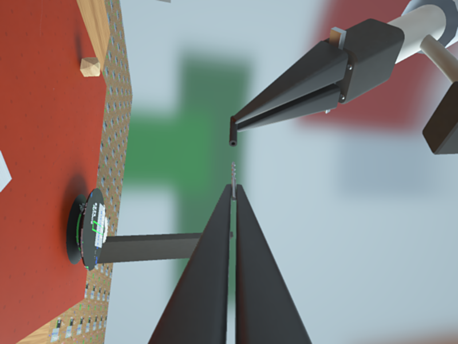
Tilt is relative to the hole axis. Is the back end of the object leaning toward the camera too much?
Yes
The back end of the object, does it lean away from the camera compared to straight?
No
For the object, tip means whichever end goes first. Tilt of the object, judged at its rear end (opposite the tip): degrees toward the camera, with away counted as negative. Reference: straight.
22°
